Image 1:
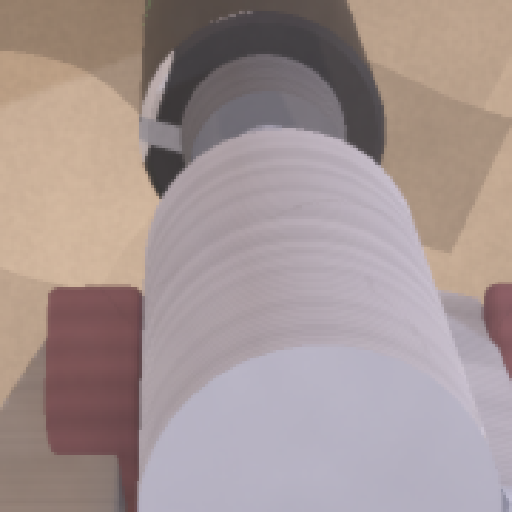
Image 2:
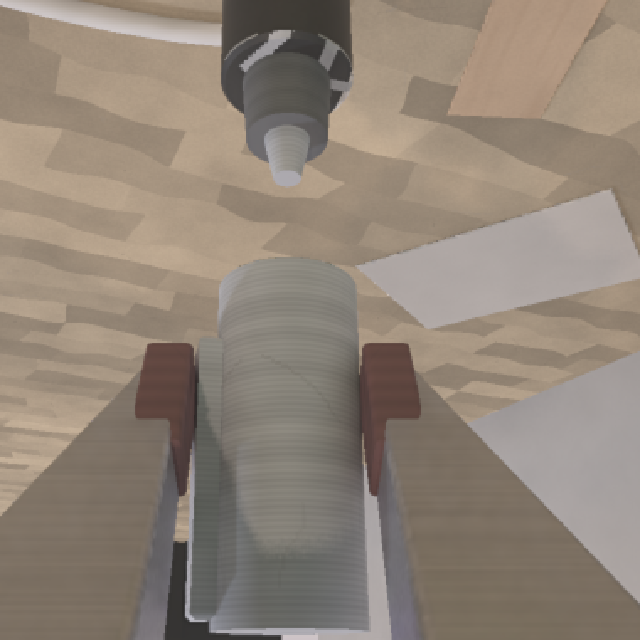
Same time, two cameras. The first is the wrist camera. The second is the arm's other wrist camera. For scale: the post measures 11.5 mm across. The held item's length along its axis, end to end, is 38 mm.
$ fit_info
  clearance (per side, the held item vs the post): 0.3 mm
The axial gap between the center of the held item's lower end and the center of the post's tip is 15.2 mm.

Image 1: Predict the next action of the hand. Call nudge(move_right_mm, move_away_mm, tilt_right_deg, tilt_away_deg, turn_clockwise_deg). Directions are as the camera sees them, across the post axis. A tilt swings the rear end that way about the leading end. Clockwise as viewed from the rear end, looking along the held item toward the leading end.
nudge(0.0, 0.0, 0, 0, 0)
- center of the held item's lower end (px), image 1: (281, 260)
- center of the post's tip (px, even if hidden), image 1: (271, 190)
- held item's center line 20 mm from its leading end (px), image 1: (299, 376)
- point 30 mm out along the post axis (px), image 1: (294, 343)
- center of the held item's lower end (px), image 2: (287, 289)
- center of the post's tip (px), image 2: (287, 178)
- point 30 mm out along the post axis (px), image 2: (288, 409)
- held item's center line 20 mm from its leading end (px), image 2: (288, 455)
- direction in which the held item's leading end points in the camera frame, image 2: [0.00, -0.94, 0.34]
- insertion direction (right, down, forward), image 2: [0.00, -0.94, 0.34]
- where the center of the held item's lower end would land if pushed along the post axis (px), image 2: (287, 178)
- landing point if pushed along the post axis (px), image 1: (271, 190)
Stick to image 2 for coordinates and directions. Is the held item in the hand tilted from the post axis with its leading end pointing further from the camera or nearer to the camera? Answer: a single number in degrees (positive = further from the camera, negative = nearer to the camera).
0.0
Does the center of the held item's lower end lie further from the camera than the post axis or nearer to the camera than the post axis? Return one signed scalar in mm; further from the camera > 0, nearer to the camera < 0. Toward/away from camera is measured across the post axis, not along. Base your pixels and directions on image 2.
0
